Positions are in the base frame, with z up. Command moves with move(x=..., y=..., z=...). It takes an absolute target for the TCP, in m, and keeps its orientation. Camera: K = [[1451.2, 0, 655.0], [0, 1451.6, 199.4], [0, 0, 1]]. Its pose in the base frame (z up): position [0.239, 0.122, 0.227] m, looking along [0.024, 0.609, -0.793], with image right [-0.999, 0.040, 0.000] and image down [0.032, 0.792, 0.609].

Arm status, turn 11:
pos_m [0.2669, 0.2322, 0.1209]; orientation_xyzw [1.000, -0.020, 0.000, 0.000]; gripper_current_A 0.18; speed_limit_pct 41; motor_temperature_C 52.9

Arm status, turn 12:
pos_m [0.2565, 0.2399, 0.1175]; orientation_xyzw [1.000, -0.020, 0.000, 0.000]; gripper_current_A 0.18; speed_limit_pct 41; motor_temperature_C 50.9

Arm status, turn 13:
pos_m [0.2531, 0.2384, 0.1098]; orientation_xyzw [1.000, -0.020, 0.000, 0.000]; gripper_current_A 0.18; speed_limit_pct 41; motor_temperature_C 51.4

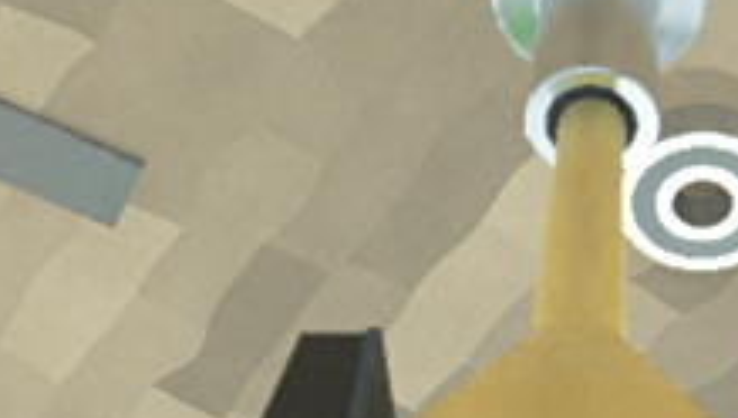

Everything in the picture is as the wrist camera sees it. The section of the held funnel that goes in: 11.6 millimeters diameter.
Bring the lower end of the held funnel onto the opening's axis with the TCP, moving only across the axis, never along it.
move(x=0.2531, y=0.2384, z=0.1098)

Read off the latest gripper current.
0.18 A

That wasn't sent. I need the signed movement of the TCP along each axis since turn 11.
[-0.0138, 0.0062, -0.0111]
